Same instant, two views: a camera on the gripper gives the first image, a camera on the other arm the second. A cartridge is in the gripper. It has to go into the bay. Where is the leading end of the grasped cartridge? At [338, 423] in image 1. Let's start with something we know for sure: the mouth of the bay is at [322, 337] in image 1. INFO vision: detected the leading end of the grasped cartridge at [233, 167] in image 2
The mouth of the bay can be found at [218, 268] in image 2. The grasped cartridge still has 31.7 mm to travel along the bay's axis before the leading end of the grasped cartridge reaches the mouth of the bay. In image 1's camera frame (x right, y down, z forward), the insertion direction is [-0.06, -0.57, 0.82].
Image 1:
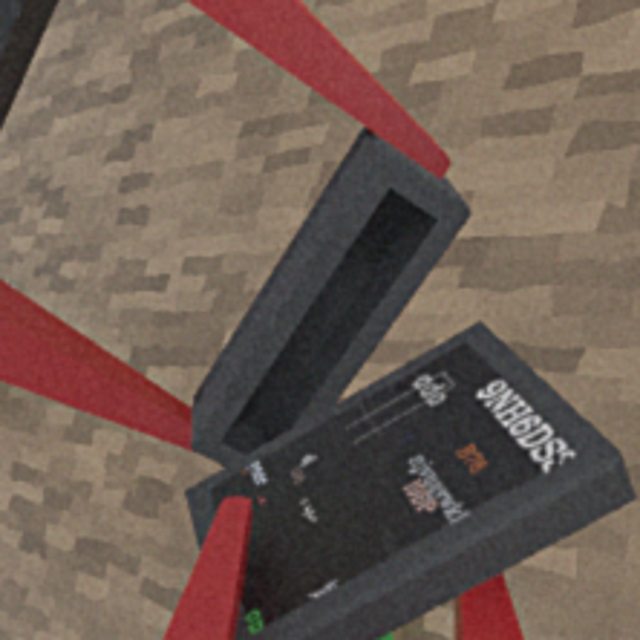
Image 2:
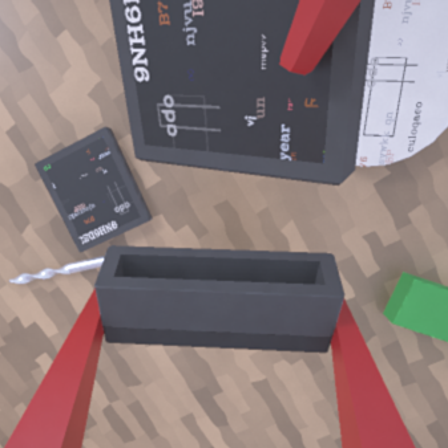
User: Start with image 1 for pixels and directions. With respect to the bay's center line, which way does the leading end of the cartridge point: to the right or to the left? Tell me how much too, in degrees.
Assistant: left, 9°
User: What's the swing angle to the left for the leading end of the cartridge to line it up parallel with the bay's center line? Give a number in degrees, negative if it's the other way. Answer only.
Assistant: -9
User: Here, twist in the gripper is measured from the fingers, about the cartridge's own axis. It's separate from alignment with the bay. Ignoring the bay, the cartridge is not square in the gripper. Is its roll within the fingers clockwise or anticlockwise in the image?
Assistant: Anticlockwise
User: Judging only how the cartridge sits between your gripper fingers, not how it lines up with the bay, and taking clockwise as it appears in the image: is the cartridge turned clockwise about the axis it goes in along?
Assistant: No
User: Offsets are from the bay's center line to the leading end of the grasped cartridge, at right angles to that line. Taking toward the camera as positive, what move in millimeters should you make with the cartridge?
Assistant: 3 mm
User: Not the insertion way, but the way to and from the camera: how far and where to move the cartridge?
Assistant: 3 mm closer to the camera
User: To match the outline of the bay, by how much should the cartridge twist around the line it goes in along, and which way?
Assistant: Anticlockwise, 30°.
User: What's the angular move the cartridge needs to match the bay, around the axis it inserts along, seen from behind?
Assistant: 30 degrees counterclockwise
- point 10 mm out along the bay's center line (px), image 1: [327, 357]
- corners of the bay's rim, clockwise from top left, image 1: [389, 186], [438, 219], [265, 466], [220, 442]
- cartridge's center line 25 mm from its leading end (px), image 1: [378, 491]
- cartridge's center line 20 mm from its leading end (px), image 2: [230, 82]
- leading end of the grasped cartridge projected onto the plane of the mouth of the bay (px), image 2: [227, 265]
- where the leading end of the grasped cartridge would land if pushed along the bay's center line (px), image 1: [322, 353]
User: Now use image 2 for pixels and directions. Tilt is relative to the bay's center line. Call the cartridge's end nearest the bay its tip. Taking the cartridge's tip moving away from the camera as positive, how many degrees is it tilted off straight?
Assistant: -7°
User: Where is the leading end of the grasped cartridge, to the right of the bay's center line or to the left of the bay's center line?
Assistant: right
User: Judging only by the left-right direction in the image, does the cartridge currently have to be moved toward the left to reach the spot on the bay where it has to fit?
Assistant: Yes
